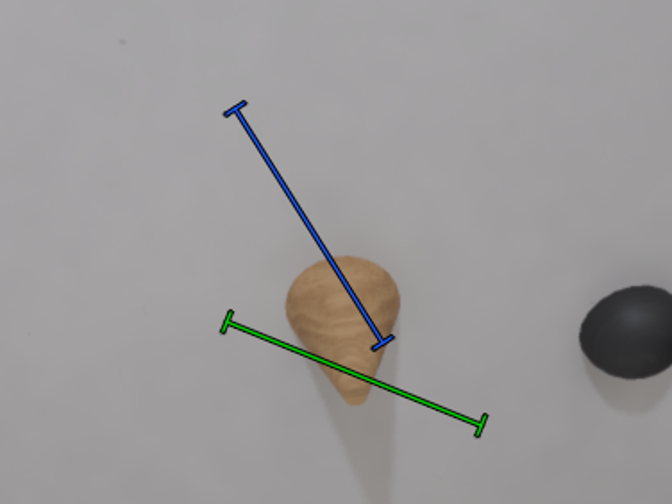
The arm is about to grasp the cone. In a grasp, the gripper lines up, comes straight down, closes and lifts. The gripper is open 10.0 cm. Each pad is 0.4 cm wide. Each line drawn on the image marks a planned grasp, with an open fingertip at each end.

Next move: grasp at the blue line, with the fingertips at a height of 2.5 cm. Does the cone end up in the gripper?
No
